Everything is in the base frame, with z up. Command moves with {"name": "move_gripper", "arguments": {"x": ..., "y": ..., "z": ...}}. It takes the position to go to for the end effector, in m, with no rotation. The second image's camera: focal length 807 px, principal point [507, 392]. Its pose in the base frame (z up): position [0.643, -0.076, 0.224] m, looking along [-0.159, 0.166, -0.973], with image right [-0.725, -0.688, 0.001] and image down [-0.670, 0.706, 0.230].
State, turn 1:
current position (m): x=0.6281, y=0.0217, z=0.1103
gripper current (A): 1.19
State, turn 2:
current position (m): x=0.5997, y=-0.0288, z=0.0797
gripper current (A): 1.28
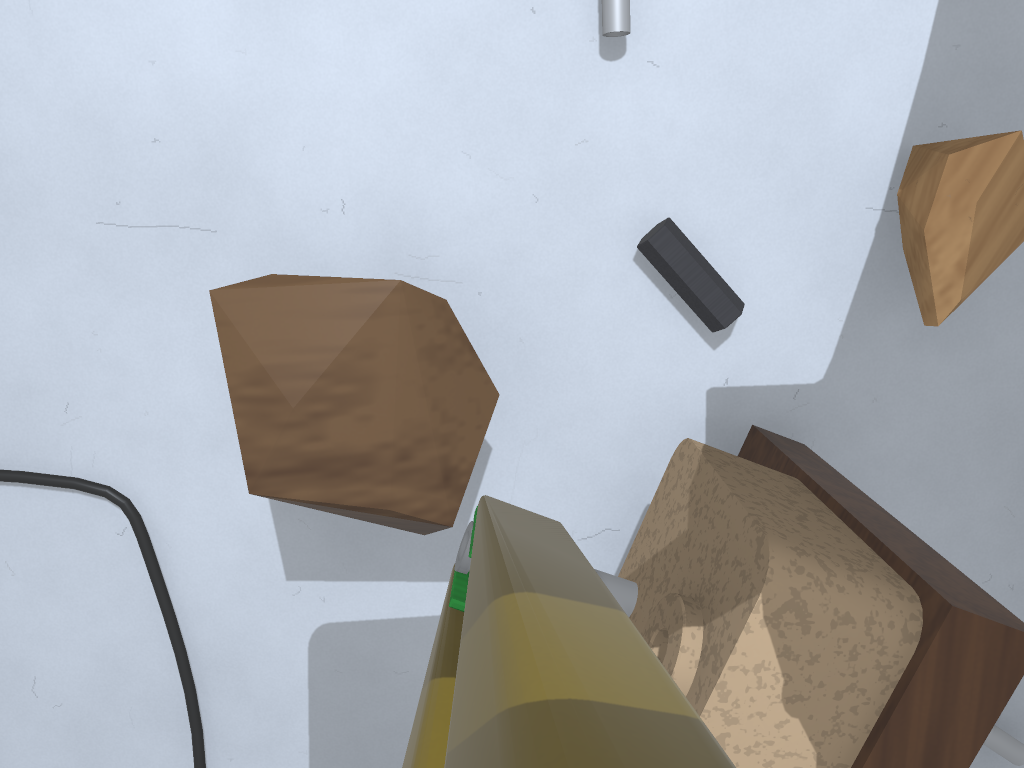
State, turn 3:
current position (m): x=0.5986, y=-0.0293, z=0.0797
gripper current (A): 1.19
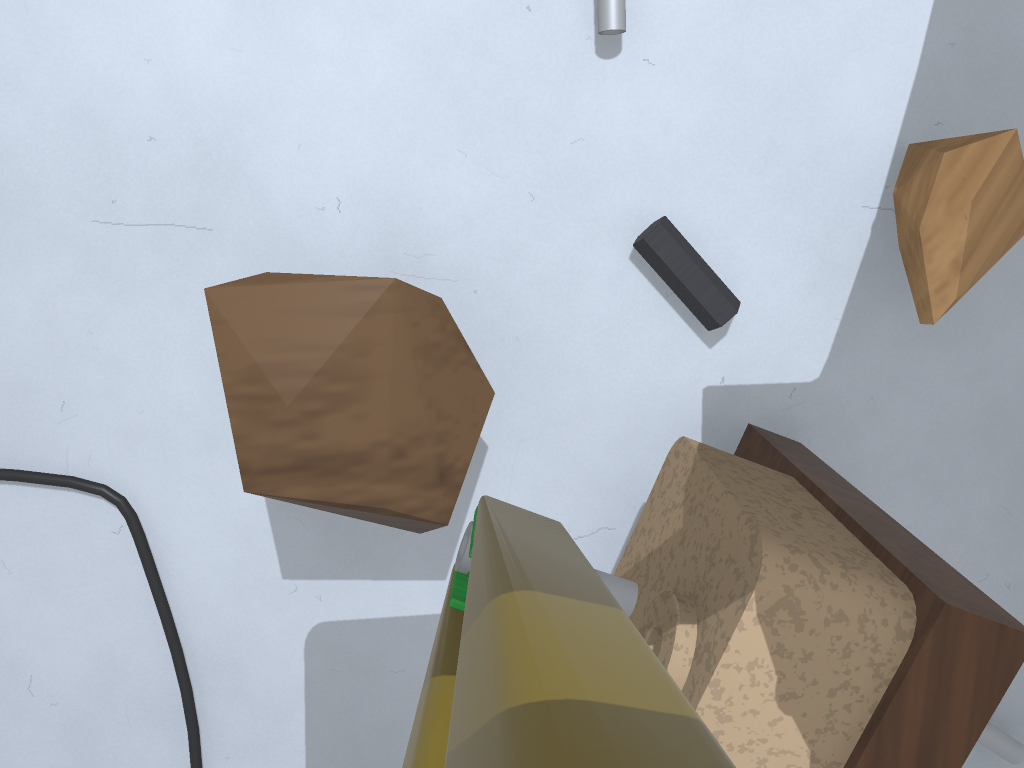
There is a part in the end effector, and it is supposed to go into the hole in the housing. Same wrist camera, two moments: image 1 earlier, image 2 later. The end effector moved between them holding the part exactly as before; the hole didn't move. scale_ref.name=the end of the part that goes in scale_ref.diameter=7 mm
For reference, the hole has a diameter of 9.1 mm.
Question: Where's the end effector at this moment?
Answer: x=0.5986, y=-0.0293, z=0.0797
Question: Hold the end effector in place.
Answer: {"name": "move_gripper", "arguments": {"x": 0.5986, "y": -0.0293, "z": 0.0797}}
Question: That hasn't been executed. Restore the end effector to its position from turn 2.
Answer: {"name": "move_gripper", "arguments": {"x": 0.5997, "y": -0.0288, "z": 0.0797}}
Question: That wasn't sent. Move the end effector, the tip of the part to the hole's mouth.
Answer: {"name": "move_gripper", "arguments": {"x": 0.5887, "y": -0.0251, "z": 0.0799}}
